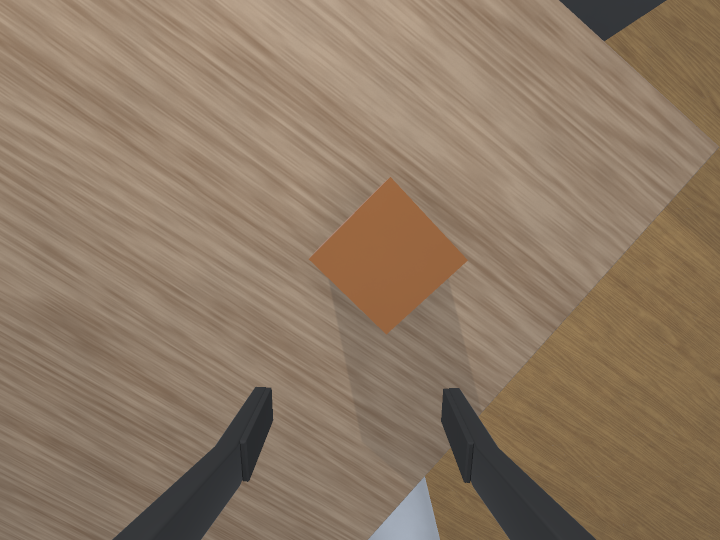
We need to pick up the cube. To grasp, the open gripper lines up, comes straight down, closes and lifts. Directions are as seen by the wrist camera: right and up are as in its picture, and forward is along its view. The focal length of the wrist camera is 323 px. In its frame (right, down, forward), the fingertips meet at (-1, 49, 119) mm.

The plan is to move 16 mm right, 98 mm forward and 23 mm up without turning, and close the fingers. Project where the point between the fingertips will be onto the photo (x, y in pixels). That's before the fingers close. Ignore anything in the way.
(382, 308)

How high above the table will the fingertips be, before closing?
30 mm

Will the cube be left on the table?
Yes.
